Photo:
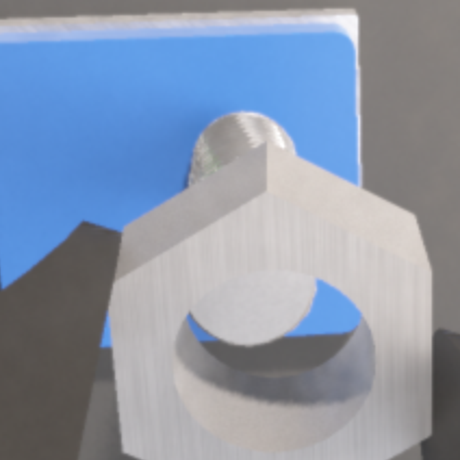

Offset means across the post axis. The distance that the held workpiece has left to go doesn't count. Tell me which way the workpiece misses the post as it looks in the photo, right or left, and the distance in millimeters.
Right, 4 millimeters
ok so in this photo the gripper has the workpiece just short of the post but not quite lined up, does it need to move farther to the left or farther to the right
farther to the left
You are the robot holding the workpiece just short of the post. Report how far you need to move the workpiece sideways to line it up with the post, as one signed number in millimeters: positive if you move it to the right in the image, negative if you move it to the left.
-4 mm
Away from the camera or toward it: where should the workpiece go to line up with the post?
Away from it
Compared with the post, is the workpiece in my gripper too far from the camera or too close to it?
It's too close to the camera.
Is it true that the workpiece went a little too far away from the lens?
No
